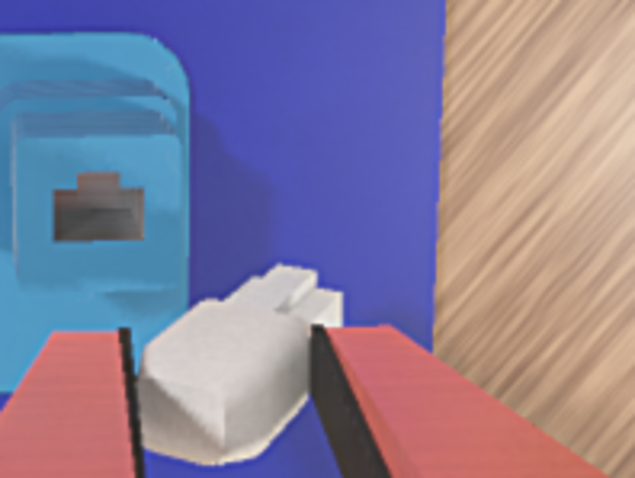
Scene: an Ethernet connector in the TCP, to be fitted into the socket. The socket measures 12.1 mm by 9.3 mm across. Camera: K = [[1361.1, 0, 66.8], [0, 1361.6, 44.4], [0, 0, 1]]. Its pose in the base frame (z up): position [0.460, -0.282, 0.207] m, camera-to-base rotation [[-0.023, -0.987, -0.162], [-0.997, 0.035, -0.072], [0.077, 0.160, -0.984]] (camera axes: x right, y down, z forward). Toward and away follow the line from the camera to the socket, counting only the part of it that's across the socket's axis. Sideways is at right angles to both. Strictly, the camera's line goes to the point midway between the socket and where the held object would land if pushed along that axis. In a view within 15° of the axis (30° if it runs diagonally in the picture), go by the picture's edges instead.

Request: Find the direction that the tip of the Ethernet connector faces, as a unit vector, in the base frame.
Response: [0.03, -0.57, -0.82]
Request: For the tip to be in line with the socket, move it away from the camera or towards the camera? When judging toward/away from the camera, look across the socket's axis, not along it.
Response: Towards
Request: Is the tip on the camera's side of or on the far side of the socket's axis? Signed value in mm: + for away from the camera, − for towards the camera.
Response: 19.5
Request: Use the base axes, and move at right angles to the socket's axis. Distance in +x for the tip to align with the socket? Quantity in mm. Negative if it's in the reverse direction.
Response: 10.0
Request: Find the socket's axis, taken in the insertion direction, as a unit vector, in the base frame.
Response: [0.00, 0.00, -1.00]
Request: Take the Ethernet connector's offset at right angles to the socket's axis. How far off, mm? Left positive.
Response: -16.7 mm
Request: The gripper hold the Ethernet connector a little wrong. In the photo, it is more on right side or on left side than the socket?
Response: Right side
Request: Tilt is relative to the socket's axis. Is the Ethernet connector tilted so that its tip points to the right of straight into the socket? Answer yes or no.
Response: yes
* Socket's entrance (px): [98, 214]
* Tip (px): [297, 309]
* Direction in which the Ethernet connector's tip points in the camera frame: [0.51, -0.18, 0.84]
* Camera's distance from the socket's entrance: 18.0 cm
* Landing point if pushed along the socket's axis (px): [276, 279]
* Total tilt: 35°
